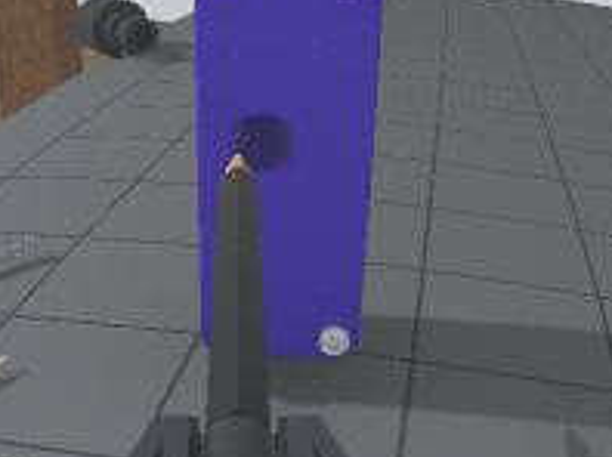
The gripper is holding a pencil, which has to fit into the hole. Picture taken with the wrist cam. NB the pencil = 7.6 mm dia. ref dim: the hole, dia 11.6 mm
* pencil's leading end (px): x=238, y=155
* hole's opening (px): x=262, y=143
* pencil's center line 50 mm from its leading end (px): x=238, y=264
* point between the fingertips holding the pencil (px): x=238, y=433
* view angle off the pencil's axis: 18°
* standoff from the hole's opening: 2.0 mm
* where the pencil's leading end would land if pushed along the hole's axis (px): x=238, y=152

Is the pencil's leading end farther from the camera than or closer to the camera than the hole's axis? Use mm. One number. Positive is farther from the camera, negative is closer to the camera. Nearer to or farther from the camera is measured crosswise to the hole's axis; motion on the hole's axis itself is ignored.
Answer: 1.9

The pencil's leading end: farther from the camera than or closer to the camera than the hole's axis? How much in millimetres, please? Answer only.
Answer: farther, 1.9 mm
